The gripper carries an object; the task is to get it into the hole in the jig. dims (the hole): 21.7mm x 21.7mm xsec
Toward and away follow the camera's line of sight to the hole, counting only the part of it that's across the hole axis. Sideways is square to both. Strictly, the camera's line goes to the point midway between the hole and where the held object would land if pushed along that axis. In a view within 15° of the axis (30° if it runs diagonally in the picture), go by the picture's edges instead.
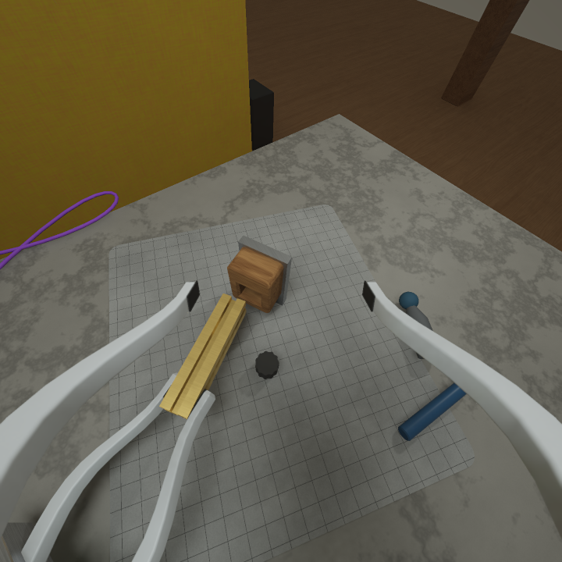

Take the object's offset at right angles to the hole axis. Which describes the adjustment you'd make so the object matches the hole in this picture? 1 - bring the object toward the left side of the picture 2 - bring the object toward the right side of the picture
2
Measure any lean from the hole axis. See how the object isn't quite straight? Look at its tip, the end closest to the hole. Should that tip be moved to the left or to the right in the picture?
Right
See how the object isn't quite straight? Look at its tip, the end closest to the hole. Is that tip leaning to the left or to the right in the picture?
Left
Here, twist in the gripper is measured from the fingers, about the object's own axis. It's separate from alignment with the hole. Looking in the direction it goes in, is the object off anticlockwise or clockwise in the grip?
clockwise
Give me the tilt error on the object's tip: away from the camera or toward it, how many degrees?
Away from the camera, 4°
